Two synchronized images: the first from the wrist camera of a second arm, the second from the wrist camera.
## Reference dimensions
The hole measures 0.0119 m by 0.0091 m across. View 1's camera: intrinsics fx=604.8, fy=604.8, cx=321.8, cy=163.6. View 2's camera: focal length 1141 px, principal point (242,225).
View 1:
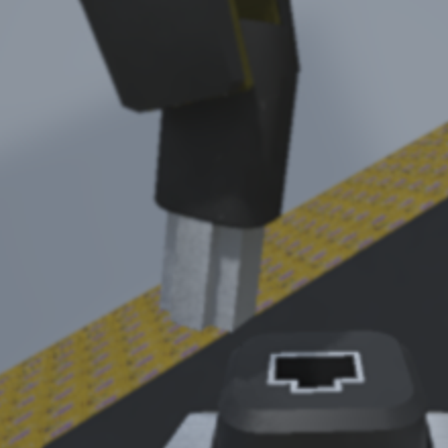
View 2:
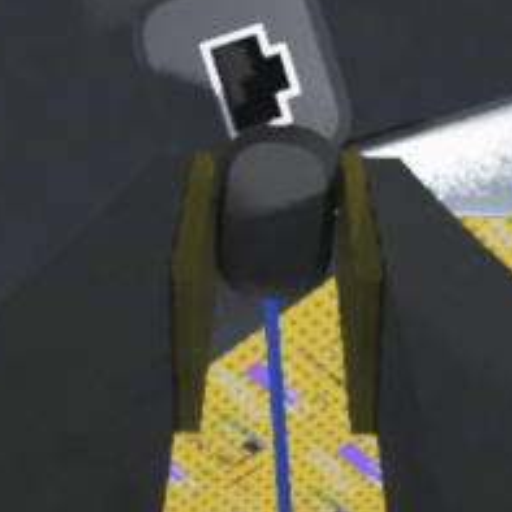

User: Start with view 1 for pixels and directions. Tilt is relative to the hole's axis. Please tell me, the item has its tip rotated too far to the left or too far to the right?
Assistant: Too far to the left.
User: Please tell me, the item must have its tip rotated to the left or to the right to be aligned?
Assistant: To the right.
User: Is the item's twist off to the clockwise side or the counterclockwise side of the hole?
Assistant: clockwise
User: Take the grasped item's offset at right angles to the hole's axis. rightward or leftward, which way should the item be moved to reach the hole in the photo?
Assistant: rightward
